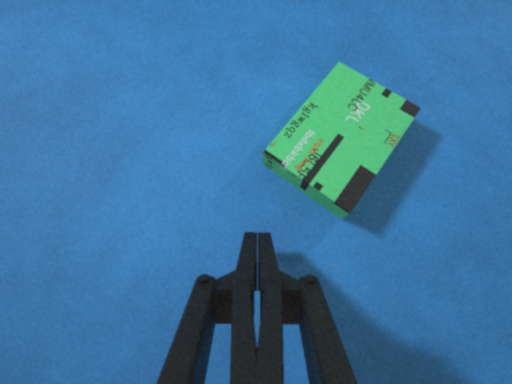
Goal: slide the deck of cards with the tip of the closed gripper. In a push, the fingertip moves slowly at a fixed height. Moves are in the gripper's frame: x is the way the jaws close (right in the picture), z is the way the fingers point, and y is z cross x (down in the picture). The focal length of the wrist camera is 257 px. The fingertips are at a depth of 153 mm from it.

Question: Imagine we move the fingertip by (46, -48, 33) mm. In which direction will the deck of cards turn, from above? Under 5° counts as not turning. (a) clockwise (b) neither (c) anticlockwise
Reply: b

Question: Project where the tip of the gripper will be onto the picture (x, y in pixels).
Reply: (327, 155)
